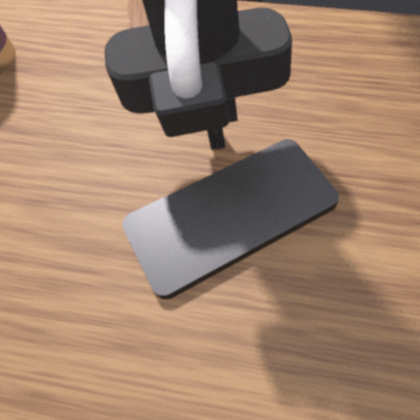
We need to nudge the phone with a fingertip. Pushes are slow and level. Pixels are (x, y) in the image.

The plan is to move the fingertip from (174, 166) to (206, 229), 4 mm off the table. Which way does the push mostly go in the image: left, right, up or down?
down

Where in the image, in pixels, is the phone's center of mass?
(232, 212)

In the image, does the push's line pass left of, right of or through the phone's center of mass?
Left of it

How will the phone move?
It slides, and turns counterclockwise by about 30° (seen from above).
